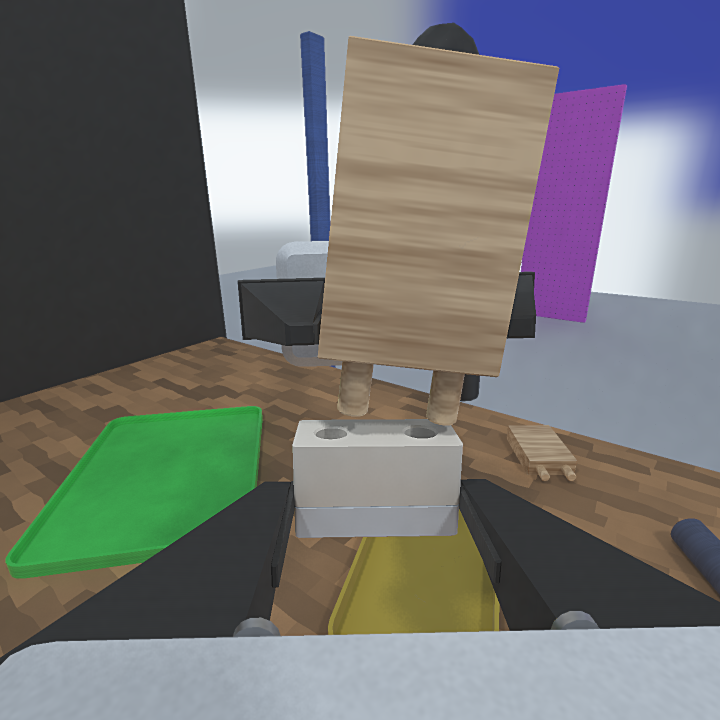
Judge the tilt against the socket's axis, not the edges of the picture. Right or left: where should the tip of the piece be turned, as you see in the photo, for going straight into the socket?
right
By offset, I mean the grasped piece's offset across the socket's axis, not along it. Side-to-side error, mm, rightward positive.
5 mm
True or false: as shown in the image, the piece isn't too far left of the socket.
True
